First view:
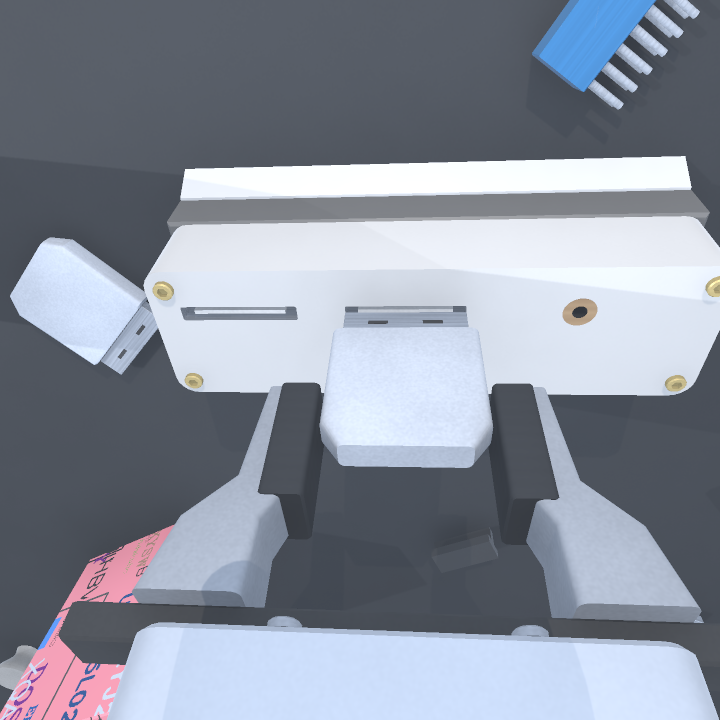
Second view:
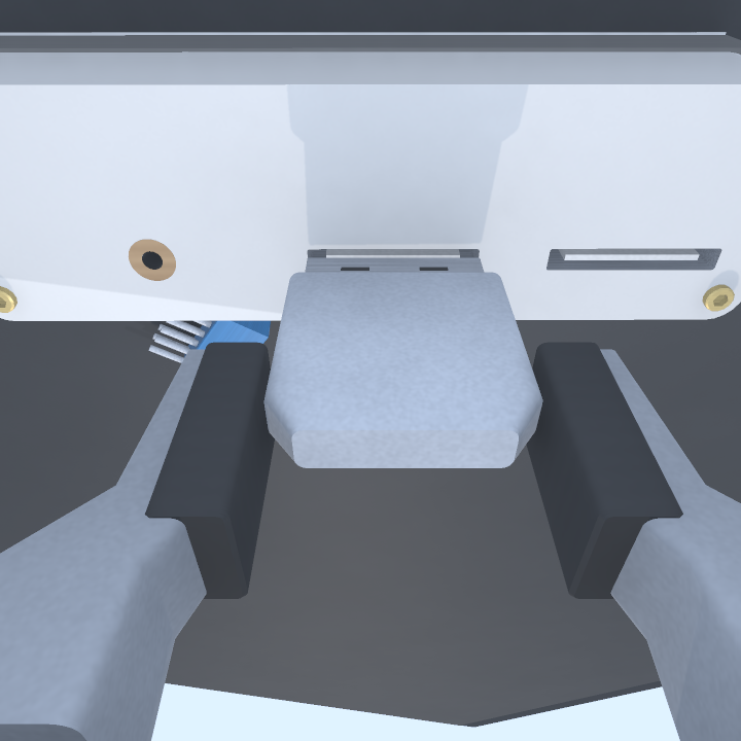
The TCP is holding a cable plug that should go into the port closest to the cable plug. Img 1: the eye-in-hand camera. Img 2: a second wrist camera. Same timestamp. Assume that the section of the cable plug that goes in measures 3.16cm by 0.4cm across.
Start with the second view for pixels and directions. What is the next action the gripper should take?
It's lined up and straight, so guide it straight in.
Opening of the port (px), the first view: (405, 312)
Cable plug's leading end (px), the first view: (405, 317)
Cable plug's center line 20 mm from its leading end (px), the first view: (405, 369)
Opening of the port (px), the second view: (393, 260)
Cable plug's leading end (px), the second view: (393, 266)
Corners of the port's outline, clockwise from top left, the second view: (307, 249), (479, 249), (477, 270), (308, 270)
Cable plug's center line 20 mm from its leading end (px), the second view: (397, 329)
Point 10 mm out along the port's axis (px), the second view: (395, 287)
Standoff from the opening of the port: 2.4 mm
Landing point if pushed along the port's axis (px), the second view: (392, 260)
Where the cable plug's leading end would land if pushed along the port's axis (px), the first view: (405, 312)
